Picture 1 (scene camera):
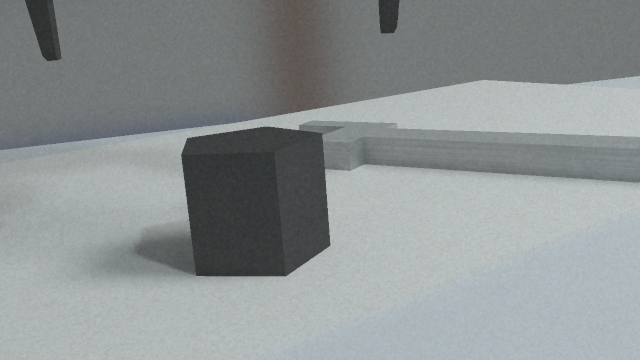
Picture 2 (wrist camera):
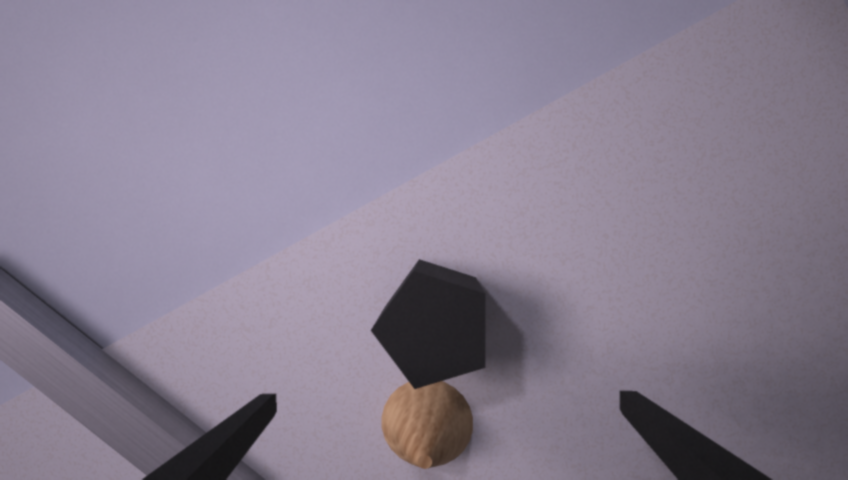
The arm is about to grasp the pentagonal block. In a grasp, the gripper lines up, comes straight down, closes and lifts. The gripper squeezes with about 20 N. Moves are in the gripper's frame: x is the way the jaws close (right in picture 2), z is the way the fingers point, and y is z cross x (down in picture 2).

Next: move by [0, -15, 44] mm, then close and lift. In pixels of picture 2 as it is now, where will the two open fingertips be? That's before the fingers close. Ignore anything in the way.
[319, 317] and [567, 312]

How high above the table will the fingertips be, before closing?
23 mm

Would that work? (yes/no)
yes

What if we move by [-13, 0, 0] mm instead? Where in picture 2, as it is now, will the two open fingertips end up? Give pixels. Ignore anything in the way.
[235, 402] and [575, 400]
